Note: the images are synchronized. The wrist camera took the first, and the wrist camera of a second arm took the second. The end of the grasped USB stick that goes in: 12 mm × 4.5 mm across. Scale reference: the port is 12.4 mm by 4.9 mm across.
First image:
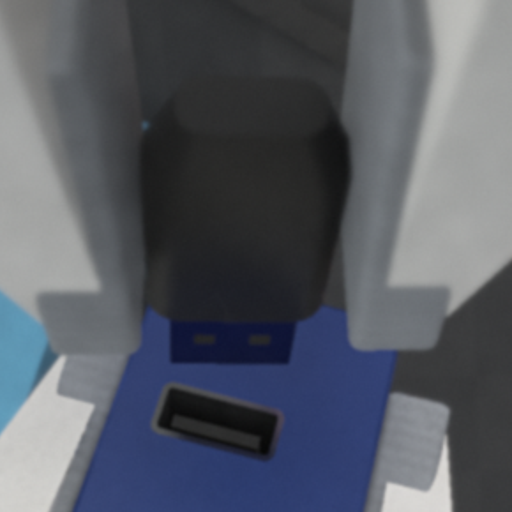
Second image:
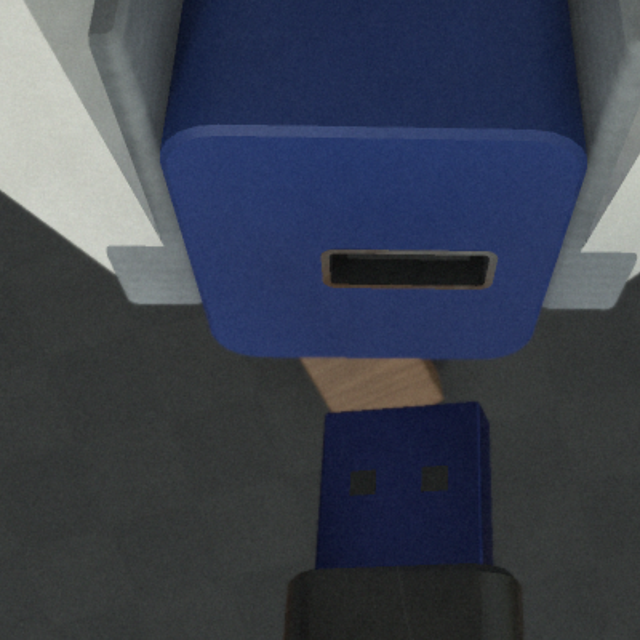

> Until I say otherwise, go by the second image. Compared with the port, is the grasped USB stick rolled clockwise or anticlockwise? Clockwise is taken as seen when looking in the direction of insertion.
Anticlockwise

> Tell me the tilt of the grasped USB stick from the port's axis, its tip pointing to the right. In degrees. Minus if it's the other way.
1

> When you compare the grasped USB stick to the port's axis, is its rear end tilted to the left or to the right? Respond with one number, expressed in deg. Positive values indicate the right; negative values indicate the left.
-1

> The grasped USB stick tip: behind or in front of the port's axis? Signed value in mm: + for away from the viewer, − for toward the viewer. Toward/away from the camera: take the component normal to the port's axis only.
4

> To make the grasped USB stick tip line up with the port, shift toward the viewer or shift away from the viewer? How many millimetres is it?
Toward, 4 mm

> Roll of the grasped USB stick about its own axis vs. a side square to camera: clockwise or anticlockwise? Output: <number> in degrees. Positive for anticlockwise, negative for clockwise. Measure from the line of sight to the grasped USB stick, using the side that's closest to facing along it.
14
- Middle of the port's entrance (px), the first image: (217, 421)
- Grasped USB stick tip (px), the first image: (229, 345)
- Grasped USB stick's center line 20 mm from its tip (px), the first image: (239, 240)
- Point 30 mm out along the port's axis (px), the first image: (221, 279)
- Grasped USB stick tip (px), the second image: (407, 416)
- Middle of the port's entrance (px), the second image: (408, 269)
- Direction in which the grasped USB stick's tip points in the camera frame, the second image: [0.02, -0.85, 0.52]
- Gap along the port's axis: 11 mm
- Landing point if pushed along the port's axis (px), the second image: (406, 292)
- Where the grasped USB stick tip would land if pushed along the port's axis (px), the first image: (227, 390)
